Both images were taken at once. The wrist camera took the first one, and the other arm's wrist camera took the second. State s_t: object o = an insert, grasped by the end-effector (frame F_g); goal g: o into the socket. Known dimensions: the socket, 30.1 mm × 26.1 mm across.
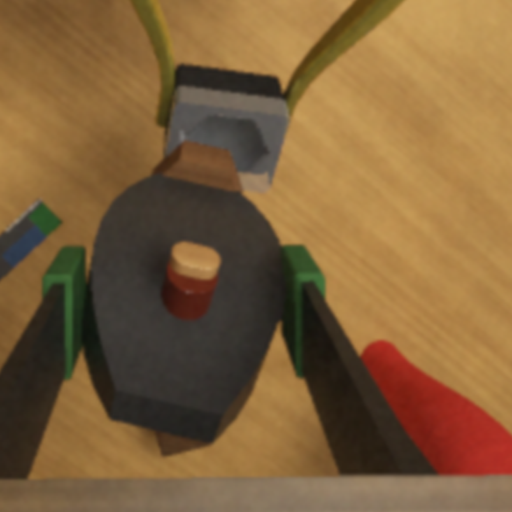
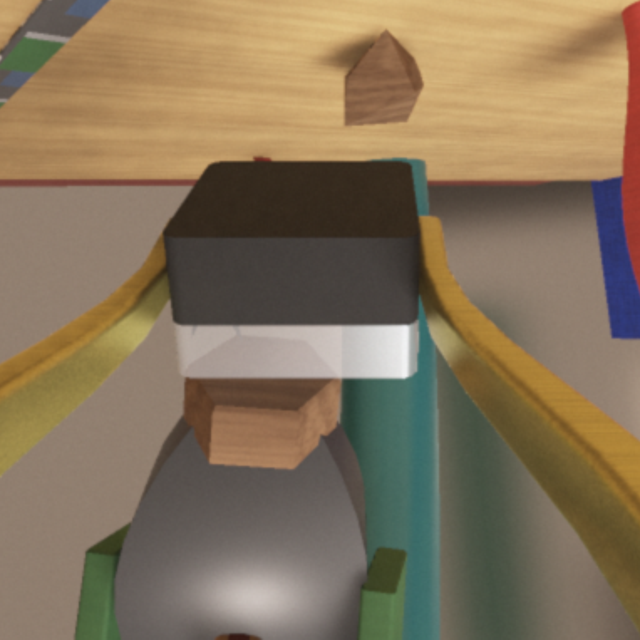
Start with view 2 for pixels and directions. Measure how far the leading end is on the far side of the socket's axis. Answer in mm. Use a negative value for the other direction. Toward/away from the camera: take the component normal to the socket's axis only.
3.3

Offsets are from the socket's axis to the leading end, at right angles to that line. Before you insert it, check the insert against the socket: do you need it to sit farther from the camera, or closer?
Closer

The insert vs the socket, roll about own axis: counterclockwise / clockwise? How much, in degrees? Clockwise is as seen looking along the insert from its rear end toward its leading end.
2 degrees clockwise

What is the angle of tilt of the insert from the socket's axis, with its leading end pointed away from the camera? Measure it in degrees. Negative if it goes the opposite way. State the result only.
3

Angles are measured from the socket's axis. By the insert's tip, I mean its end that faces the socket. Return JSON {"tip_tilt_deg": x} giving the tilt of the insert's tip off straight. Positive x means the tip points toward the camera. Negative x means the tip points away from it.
{"tip_tilt_deg": -3}

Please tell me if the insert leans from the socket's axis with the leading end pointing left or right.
right

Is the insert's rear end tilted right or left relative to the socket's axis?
left

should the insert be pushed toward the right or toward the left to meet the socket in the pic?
toward the right
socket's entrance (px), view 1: [224, 149]
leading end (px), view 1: [198, 175]
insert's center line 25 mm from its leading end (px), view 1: [191, 228]
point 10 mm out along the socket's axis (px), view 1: [225, 169]
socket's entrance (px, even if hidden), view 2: [306, 319]
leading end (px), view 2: [264, 369]
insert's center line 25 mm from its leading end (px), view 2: [255, 479]
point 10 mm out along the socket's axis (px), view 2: [308, 365]
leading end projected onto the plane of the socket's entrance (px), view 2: [260, 313]
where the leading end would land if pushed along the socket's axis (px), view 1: [197, 151]

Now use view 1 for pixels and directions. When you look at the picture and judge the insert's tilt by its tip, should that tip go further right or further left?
The tip should go further left.
